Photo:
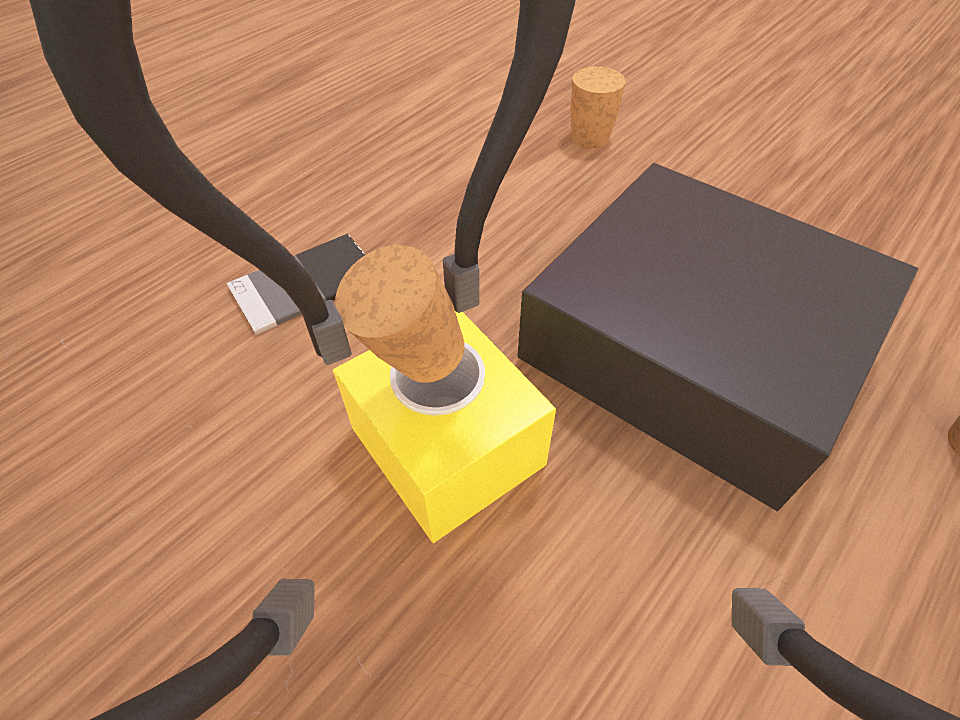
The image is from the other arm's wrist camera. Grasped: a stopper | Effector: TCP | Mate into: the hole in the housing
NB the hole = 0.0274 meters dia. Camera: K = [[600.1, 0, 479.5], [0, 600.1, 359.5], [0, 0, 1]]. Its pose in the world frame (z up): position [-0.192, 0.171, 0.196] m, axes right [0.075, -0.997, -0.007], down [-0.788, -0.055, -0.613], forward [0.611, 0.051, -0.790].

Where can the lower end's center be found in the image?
(431, 350)
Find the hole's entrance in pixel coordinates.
(437, 372)
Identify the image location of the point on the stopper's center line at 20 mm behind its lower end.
(406, 317)
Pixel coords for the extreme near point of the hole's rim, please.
(441, 407)
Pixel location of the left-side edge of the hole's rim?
(395, 376)
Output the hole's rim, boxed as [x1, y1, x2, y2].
[395, 339, 479, 407]
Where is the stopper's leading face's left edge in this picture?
(398, 359)
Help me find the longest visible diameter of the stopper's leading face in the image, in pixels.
70
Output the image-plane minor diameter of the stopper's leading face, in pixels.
58
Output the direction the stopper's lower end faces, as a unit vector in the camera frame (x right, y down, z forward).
[0.28, 0.44, 0.85]
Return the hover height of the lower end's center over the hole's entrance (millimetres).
13.6
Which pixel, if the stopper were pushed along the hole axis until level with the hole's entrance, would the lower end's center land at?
(434, 376)
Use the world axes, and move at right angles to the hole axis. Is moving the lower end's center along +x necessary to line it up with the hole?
Yes
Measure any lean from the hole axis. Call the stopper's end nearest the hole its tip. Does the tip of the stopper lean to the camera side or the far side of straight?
It leans to the far side, by 8°.
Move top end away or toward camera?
away
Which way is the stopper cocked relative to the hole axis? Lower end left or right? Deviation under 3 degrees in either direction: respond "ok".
Right
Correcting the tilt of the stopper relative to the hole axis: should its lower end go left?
Yes
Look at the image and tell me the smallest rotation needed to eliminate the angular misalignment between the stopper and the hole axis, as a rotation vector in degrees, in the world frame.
[15, 11, 0]
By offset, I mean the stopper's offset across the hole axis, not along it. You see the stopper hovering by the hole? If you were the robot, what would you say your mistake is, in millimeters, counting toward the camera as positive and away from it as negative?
+1.7 mm
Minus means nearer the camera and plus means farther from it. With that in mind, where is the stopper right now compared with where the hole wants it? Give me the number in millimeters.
-1.7 mm
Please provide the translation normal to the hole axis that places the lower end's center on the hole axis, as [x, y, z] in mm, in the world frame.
[1.9, -0.8, 0.0]
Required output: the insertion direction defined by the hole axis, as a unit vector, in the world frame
[0.00, 0.00, -1.00]
